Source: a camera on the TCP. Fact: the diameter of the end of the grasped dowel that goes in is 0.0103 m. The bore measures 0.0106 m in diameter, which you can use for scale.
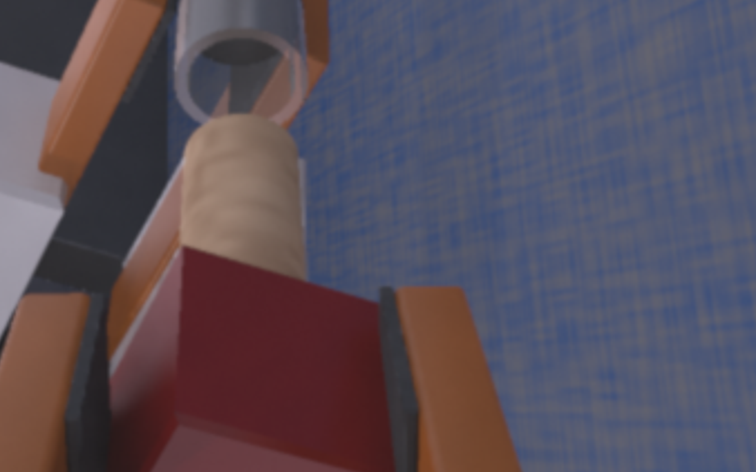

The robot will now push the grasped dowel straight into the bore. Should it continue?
Yes. It's lined up and straight, so push it straight in.
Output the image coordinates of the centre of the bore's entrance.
(241, 82)
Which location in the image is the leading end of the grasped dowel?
(241, 158)
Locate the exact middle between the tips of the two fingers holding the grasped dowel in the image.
(244, 365)
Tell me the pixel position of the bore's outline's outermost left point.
(186, 82)
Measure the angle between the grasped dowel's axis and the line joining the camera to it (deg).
41°
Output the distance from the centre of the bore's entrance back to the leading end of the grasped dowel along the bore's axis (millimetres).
11.0 mm
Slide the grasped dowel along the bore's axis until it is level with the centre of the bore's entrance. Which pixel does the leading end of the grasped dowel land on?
(241, 82)
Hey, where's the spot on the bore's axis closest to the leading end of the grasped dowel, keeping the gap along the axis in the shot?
(241, 158)
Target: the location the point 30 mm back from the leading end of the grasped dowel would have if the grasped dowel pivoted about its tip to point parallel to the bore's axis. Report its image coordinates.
(242, 446)
